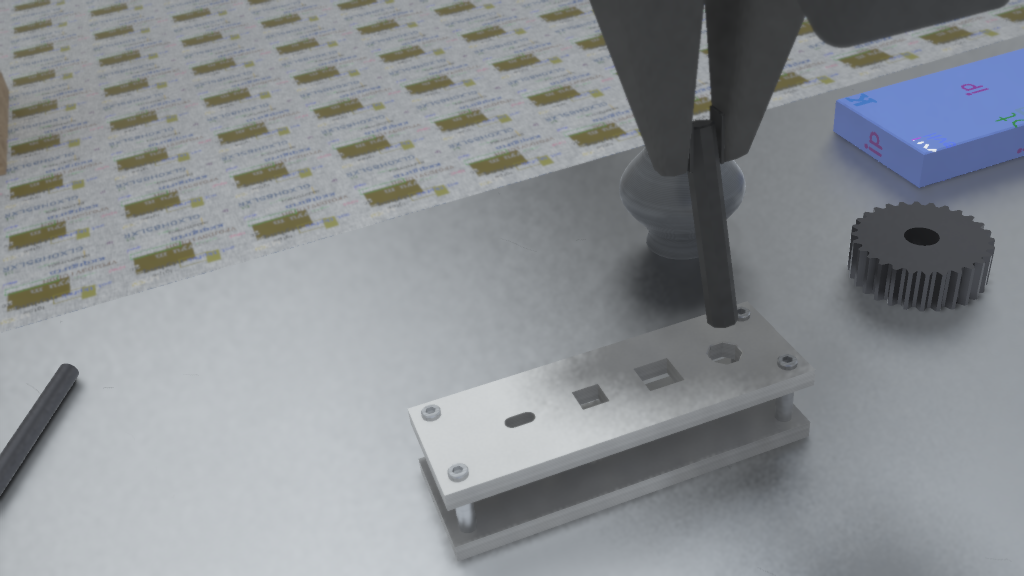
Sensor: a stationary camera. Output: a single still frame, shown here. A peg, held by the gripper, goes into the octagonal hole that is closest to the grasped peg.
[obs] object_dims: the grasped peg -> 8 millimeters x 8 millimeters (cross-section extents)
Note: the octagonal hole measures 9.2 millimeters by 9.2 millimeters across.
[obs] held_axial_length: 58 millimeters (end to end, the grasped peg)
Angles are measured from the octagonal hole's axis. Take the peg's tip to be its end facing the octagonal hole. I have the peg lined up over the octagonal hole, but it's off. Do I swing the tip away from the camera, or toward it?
Away from the camera.
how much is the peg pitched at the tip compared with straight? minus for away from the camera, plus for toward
+12°
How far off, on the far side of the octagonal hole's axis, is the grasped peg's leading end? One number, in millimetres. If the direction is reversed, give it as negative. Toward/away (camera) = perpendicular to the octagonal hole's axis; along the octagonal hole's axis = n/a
-0.4
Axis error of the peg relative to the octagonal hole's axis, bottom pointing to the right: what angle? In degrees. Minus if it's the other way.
8
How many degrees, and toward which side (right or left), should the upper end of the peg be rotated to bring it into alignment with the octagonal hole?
8° to the right
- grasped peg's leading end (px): [722, 322]
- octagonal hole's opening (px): [724, 352]
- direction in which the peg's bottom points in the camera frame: [0.19, 0.91, 0.37]
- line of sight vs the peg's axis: 65°
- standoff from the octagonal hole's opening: 11.3 mm
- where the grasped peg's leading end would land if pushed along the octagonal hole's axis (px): [722, 353]
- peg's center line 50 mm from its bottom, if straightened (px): [727, 165]
